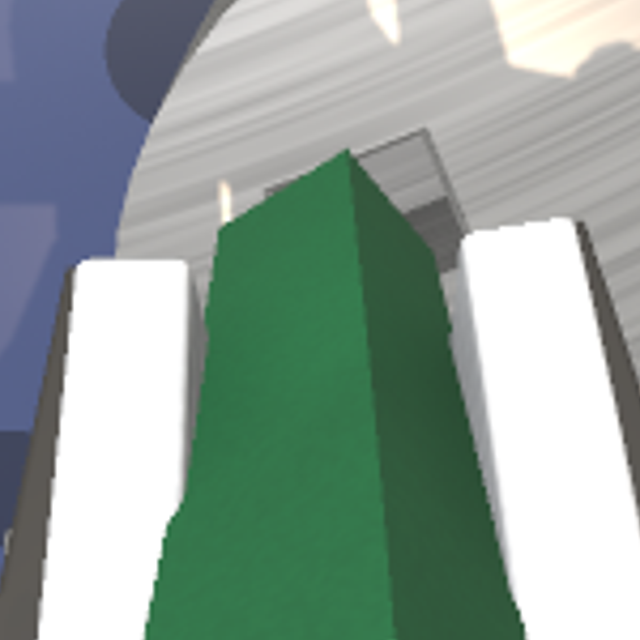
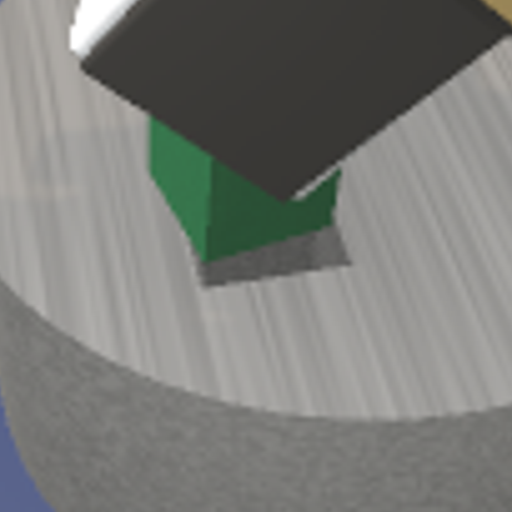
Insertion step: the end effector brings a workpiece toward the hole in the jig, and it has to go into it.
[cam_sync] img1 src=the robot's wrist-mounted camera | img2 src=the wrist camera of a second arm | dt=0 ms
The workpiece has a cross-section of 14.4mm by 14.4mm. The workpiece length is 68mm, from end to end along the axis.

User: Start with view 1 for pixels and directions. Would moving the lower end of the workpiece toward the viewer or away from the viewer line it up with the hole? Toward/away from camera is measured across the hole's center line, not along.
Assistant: away
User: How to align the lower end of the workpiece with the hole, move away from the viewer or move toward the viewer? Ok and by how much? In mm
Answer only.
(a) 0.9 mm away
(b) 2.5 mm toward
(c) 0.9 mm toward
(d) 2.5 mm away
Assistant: d
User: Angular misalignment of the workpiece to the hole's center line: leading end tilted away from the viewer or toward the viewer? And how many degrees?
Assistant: toward, 5°
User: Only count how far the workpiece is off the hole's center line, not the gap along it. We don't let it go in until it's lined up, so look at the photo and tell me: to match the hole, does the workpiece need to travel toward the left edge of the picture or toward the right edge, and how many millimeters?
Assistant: Toward the right edge, 4.7 mm
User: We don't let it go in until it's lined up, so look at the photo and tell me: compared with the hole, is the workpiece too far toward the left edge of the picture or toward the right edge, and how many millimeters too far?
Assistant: Toward the left edge, 4.7 mm
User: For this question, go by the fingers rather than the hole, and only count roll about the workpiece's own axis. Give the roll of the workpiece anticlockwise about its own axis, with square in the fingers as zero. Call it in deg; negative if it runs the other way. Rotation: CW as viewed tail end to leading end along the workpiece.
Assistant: +31
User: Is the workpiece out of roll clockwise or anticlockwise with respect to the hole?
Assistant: anticlockwise
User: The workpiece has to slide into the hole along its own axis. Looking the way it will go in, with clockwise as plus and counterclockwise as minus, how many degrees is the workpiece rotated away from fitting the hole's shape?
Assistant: -14°
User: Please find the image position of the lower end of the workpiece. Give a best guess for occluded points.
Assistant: [326, 238]
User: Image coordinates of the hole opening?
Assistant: [375, 231]
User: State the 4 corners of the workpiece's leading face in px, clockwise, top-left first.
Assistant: [230, 226], [344, 154], [422, 248], [309, 317]
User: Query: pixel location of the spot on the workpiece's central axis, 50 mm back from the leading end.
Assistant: [339, 565]
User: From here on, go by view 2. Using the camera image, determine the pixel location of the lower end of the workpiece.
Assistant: [238, 202]
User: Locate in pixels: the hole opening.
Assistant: [264, 219]
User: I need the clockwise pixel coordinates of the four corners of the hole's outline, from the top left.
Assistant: [181, 182], [317, 162], [351, 259], [206, 282]
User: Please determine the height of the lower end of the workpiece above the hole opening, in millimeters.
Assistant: 7.0 mm
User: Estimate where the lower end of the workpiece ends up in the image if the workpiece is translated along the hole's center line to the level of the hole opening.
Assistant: [239, 249]
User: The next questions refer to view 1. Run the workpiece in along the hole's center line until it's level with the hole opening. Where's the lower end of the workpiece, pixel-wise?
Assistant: [325, 216]
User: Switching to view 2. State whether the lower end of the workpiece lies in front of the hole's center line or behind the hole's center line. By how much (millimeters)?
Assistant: in front, 4.5 mm
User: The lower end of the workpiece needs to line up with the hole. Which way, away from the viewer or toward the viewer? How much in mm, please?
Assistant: away, 4.5 mm
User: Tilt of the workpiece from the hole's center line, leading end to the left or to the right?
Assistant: left
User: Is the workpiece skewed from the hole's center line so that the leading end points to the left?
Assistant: yes
